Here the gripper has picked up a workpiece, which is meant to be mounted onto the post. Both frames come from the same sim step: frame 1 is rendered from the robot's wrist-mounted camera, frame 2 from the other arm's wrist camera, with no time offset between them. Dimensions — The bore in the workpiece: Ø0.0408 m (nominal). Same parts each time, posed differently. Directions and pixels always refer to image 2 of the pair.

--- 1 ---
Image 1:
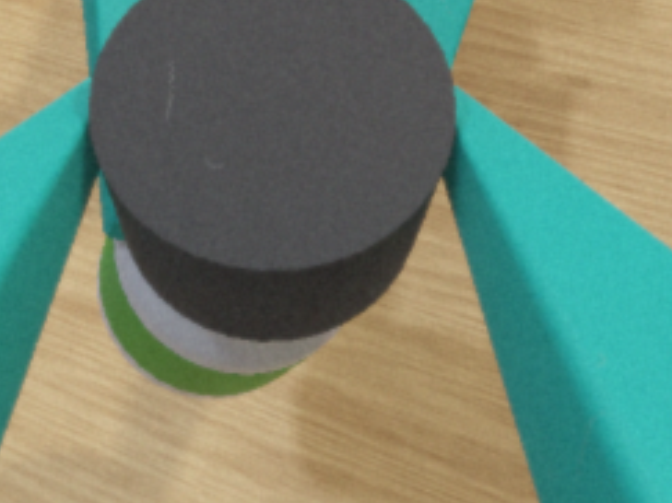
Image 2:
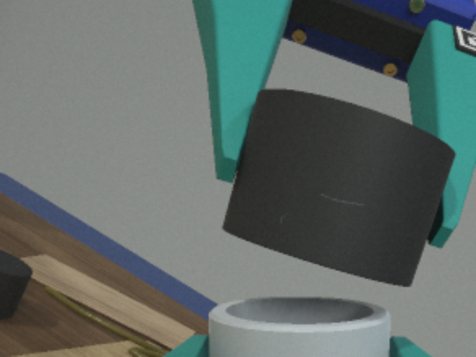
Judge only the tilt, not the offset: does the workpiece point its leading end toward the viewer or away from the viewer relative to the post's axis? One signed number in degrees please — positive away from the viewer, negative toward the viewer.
-0.4
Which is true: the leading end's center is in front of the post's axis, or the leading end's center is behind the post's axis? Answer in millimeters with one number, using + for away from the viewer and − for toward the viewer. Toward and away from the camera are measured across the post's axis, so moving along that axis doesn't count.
4.0
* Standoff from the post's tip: 11.5 mm

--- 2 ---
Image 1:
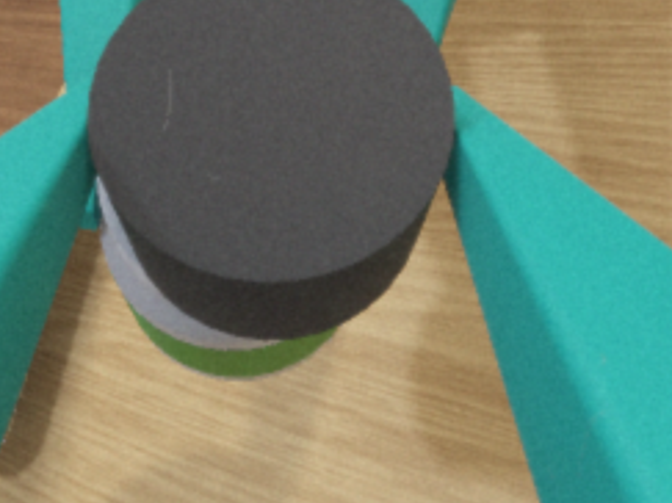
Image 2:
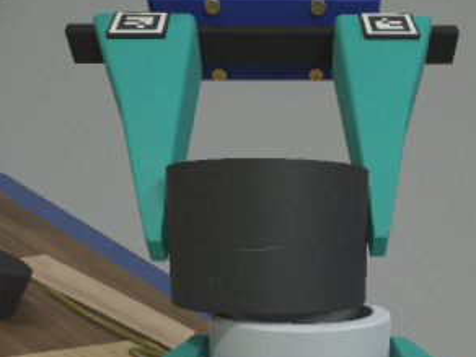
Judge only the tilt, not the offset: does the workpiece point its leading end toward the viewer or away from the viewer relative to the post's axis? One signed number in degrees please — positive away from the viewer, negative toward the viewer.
-1.6
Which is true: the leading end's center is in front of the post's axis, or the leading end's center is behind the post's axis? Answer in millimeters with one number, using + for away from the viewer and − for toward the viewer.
4.5
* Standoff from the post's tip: 1.2 mm

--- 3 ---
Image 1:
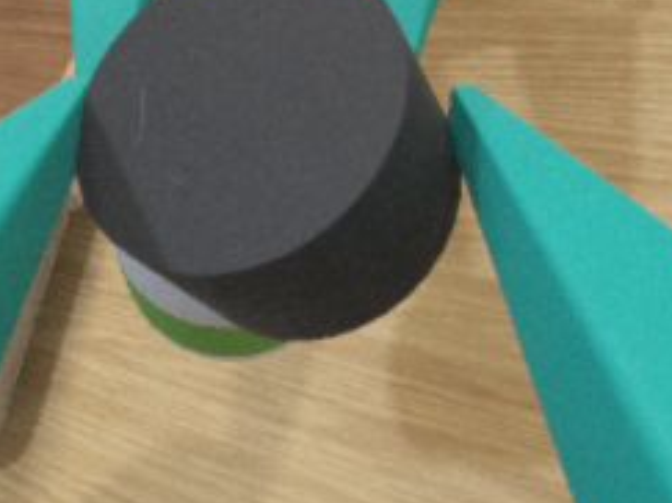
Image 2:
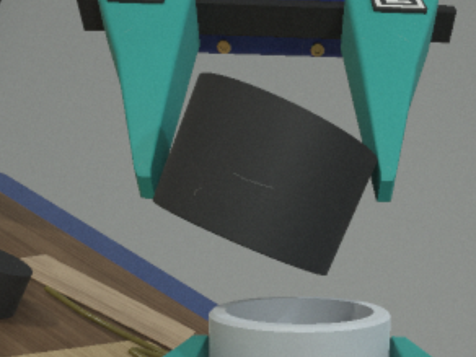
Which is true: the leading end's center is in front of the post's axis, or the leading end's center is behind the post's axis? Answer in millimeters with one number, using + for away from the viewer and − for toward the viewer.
12.7
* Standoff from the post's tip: 15.0 mm

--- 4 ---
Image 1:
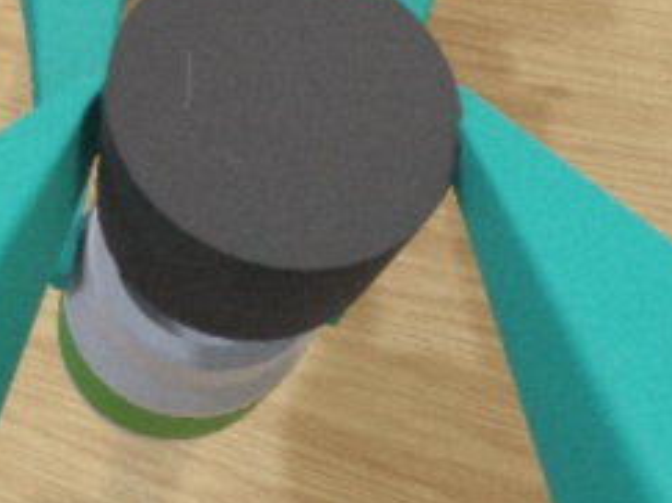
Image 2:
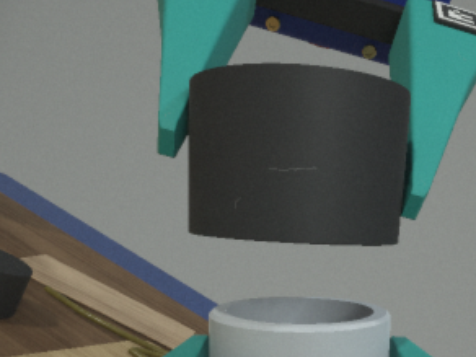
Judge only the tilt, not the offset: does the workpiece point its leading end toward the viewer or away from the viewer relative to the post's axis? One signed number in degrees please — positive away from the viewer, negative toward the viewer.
0.1
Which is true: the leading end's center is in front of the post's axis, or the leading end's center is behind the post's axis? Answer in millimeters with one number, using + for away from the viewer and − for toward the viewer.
-1.9
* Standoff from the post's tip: 15.9 mm
